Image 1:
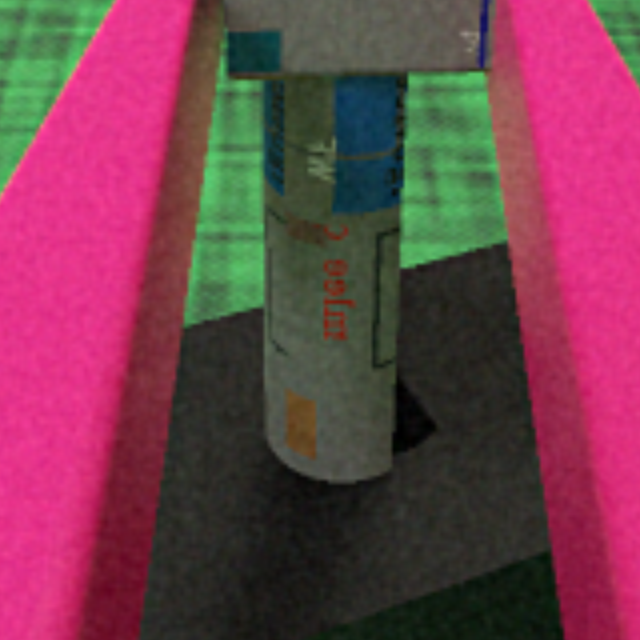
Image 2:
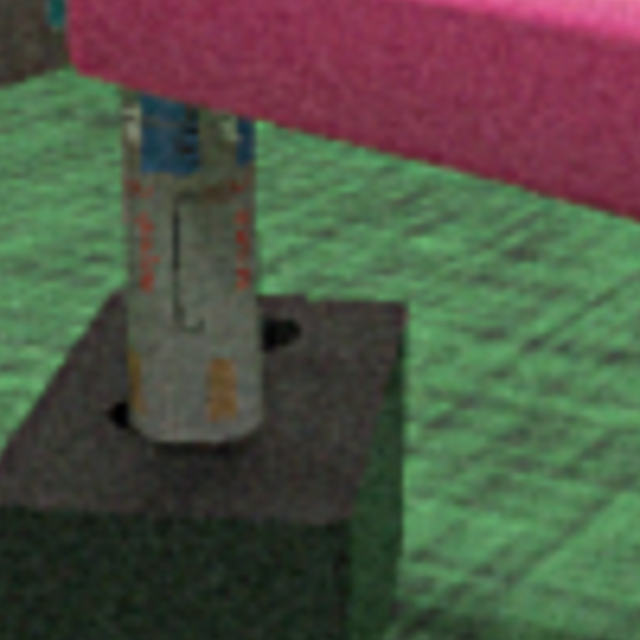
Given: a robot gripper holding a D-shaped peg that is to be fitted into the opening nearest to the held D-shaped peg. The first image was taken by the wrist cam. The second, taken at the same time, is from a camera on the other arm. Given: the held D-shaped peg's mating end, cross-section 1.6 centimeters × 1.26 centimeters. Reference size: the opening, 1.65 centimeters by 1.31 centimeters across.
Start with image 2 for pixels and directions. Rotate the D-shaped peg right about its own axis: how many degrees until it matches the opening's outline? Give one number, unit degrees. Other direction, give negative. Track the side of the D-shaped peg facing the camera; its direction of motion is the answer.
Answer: 20
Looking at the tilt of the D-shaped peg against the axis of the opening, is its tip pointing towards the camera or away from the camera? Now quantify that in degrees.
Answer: Away, 1°
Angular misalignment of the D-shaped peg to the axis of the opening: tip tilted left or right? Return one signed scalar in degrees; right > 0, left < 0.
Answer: 2
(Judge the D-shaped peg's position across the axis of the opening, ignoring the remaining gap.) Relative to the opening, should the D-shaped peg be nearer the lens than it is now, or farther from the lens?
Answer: Farther
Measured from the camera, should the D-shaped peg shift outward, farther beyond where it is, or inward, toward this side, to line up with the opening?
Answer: Outward
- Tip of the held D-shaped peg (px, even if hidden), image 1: (341, 431)
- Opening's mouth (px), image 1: (368, 398)
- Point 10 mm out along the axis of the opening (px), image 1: (372, 327)
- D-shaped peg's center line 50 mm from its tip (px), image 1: (349, 18)
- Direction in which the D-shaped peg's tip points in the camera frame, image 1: [-0.02, 0.88, 0.47]
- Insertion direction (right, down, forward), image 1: [-0.05, 0.87, 0.48]
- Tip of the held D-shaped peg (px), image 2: (197, 426)
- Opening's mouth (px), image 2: (174, 414)
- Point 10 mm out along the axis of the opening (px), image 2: (174, 337)
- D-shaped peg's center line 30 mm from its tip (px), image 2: (189, 190)
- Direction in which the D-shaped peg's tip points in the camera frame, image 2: [0.02, 0.96, 0.29]
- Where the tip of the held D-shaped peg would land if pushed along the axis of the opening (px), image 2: (197, 429)
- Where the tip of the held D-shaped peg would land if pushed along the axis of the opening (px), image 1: (341, 434)
